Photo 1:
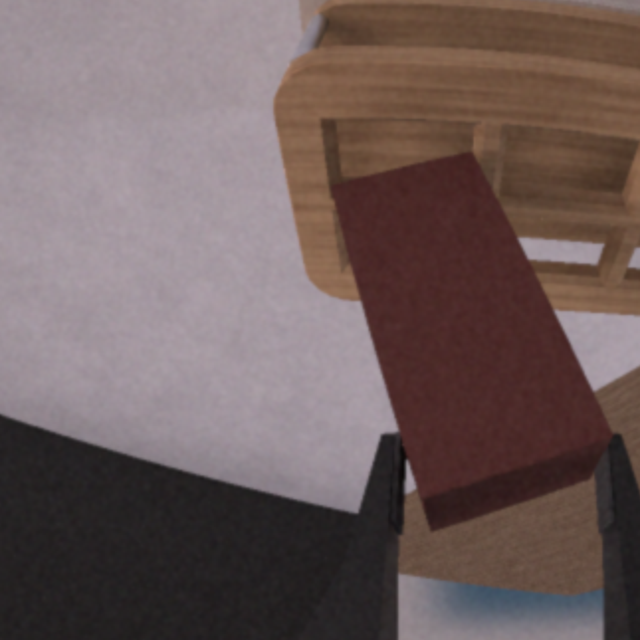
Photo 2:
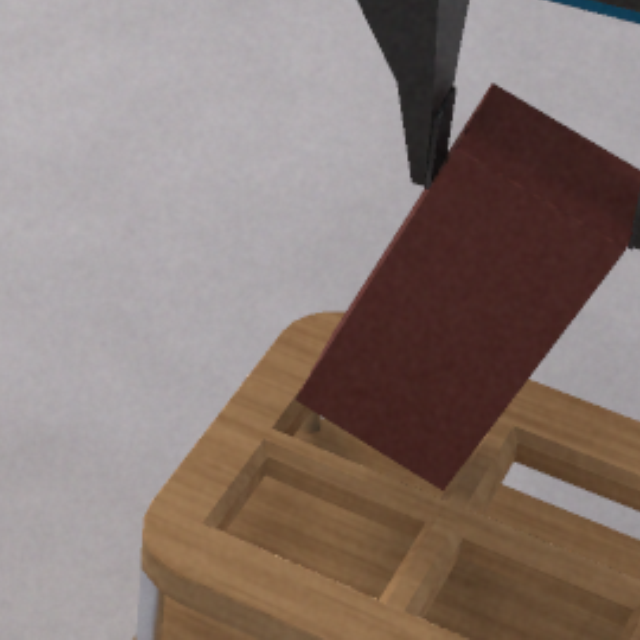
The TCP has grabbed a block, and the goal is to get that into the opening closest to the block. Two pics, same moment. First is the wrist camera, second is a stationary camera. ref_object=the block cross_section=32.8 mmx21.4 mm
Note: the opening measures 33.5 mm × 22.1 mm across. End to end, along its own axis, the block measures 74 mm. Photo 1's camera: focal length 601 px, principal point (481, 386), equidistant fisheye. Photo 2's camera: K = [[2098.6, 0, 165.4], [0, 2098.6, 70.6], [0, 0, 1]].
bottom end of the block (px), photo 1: (405, 199)
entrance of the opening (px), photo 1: (402, 162)
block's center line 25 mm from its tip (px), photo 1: (435, 277)
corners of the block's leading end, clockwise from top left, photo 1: (329, 184), (471, 150), (472, 214), (345, 247)
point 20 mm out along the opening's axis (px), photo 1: (395, 220)
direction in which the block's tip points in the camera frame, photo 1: [-0.32, -0.84, 0.44]
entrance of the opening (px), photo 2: (385, 423)
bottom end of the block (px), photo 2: (386, 410)
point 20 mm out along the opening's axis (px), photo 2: (396, 348)
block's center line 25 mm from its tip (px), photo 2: (439, 333)
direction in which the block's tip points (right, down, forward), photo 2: [-0.33, 0.68, 0.65]
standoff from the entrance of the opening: 8 mm
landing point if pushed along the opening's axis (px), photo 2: (381, 440)
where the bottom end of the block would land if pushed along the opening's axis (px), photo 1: (408, 177)
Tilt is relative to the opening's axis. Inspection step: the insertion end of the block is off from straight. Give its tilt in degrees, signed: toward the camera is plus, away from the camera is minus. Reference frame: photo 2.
-6°
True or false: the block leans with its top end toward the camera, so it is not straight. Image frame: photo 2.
True
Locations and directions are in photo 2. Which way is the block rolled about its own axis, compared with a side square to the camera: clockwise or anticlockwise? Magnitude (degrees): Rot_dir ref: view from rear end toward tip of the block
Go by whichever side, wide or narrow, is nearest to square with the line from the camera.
6 degrees anticlockwise
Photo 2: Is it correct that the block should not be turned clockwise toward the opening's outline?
No
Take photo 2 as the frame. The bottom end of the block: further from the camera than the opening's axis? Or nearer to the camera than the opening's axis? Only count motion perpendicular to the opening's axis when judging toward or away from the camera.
nearer
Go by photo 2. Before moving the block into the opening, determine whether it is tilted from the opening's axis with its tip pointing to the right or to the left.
left
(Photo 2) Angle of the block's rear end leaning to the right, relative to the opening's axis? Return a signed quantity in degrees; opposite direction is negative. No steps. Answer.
18
